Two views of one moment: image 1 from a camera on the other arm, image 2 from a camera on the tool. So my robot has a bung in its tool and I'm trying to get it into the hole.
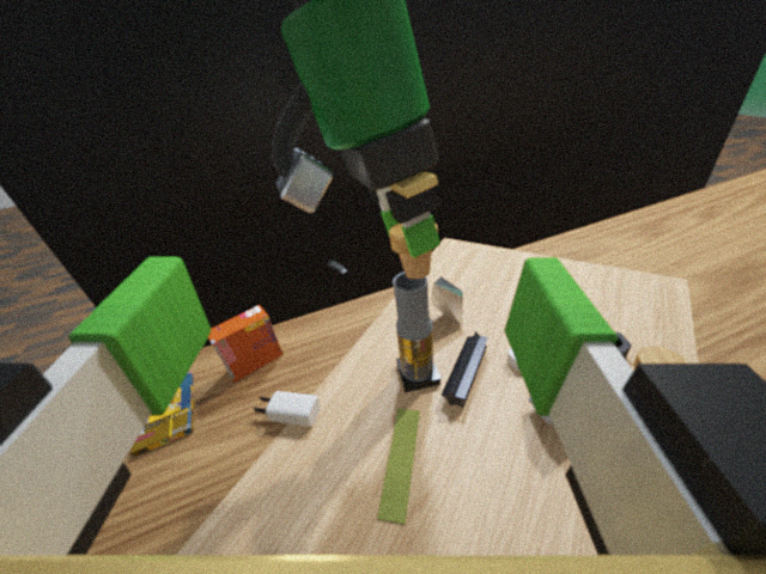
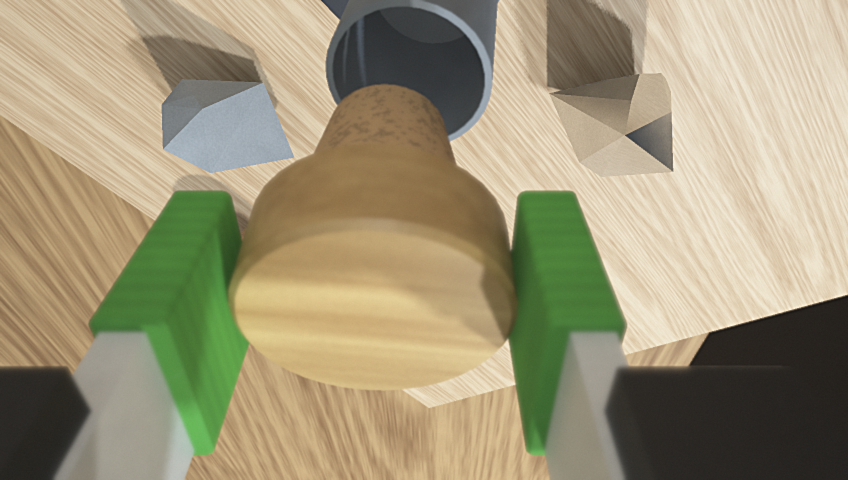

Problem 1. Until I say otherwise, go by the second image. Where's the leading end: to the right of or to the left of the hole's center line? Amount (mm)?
1.2 mm left

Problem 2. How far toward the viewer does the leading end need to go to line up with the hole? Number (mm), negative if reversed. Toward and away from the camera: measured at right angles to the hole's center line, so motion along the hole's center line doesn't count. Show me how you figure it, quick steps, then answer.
The second image: leading end at [387, 135], hole at [408, 81]
The first image: leading end at [417, 272], hole at [410, 280]
Let g be the gap along the axis, d the offset away from the second image's camera, and s the offset to the right in the second image
s ≈ -1.2 mm
In the second image it looks 10.2 mm out along the axis: 0.54 g + 0.84 d + 0.01 s = 10.2
In the first image it looks 6.4 mm out along the axis: 0.81 g + 0.07 d + 0.58 s = 6.4
Solving: g = 8.2 mm, d = 6.9 mm
Answer: 6.9

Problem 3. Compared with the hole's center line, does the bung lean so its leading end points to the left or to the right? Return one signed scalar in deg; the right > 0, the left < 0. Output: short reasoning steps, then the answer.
Leading end at [387, 135]
30 mm back along its center line: [378, 260]
If it were straight, that would be at [355, 258]
The difference has a component of 23.1 px to the right
At about 6.81 px/mm, that's 23.1 / 6.81 = 3.4 mm
Its rear end leans asin(3.4 / 30) = 7° that way, so its leading end points to the left
Answer: -7
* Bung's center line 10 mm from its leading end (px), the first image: [416, 262]
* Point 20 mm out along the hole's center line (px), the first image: [408, 261]
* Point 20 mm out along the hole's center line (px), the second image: [391, 149]
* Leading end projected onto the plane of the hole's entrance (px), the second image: [394, 109]
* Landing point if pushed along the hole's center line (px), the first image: [418, 280]

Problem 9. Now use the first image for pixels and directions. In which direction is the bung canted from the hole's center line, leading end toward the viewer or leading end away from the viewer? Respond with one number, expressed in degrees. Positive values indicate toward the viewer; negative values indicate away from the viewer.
6

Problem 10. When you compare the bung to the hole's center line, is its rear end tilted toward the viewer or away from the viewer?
Away

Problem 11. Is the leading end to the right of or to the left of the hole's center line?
Right

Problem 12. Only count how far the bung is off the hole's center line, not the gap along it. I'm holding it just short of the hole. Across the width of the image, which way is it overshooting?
To the right.
